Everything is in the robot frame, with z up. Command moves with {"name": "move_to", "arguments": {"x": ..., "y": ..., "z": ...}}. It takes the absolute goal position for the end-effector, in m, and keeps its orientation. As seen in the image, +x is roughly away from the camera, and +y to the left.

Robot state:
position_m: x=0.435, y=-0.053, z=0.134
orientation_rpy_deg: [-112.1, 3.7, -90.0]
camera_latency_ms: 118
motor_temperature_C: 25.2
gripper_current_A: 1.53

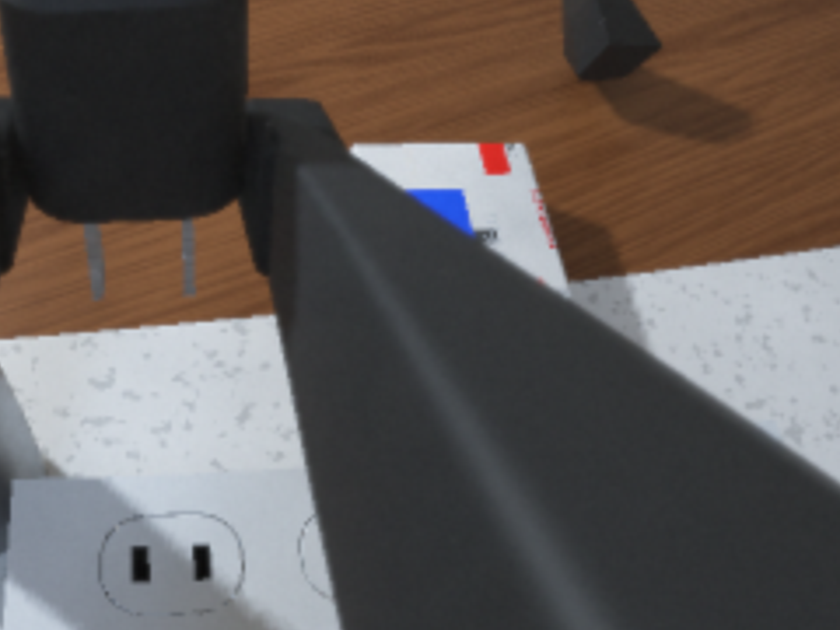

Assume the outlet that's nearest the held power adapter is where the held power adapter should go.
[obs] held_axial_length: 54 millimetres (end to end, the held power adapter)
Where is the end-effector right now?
x=0.435, y=-0.053, z=0.134
